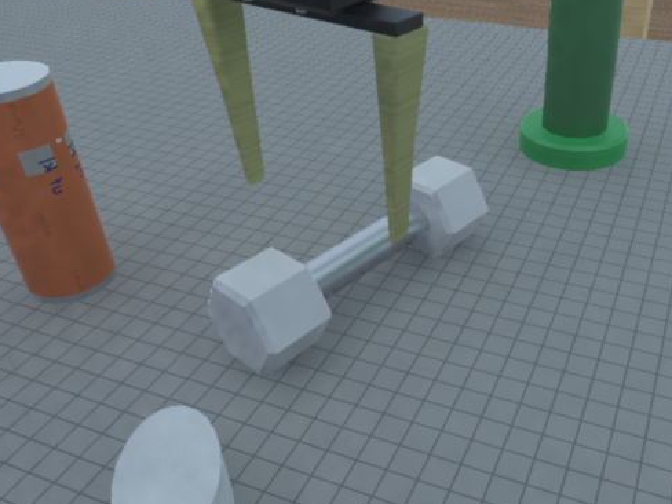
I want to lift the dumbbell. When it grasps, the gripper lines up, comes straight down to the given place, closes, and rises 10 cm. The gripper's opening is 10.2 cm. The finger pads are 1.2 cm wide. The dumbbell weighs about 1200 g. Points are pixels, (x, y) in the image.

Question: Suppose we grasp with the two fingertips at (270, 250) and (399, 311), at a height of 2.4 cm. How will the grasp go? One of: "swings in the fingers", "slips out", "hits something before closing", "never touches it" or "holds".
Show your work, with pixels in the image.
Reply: Way in: clear.
The fingers overlap it by 1.4 cm from their tips.
Width at the pads: 2.4 cm
Once gripped, the pads press on it head-on.
Weight: about 1200 g
Center of mass: (361, 253), 2.8 cm horizontally from the middle of where it's gripped
That's more twist than the pads can resist.
Answer: swings in the fingers
